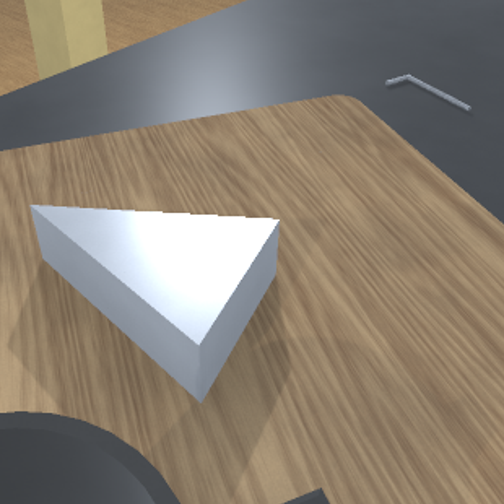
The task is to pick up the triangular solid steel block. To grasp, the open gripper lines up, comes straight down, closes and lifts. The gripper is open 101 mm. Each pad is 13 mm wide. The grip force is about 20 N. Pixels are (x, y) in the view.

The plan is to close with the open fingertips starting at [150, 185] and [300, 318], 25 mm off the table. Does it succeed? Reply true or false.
false
